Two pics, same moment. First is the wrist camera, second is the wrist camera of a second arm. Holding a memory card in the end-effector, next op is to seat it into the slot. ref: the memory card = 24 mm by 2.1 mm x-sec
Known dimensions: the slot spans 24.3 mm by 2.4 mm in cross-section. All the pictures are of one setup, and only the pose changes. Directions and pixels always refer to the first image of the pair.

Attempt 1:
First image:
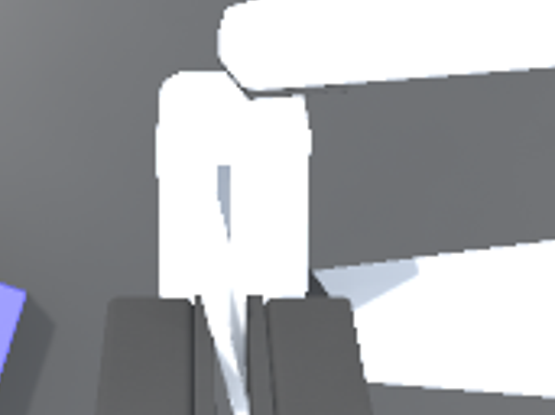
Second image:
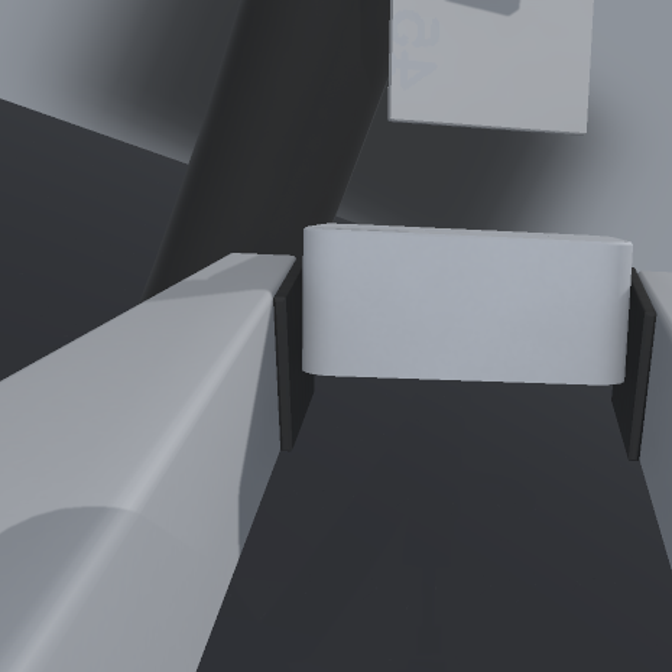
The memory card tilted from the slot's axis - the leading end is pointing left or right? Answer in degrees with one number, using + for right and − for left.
0

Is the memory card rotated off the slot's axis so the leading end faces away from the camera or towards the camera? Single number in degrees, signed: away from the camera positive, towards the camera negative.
0

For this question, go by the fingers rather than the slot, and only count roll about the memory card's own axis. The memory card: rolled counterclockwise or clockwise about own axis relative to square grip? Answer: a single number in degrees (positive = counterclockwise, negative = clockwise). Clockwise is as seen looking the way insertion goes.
14

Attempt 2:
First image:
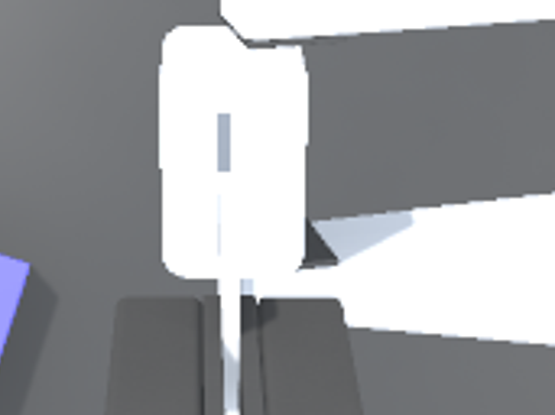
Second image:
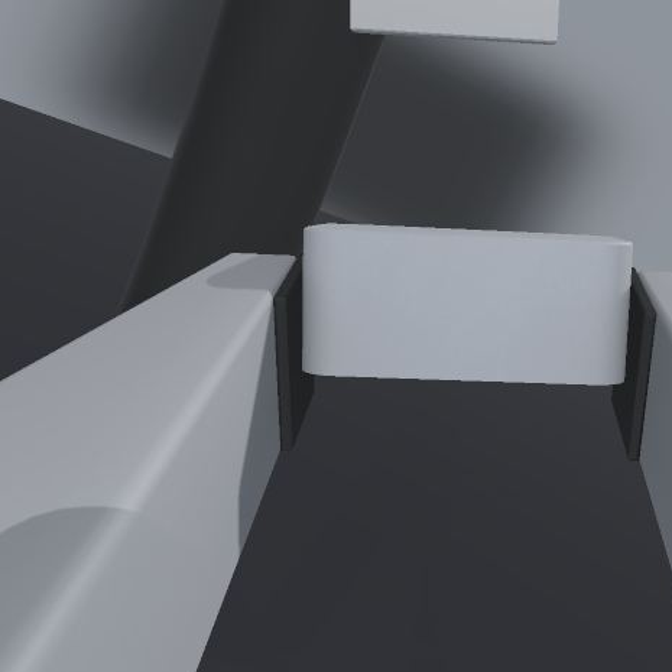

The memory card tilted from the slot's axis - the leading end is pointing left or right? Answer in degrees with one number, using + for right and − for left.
0

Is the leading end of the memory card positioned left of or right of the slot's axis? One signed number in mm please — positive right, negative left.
0

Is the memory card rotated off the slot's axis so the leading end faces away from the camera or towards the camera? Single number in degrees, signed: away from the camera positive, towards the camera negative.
0

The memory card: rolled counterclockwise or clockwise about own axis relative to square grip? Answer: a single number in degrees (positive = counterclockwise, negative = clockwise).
0
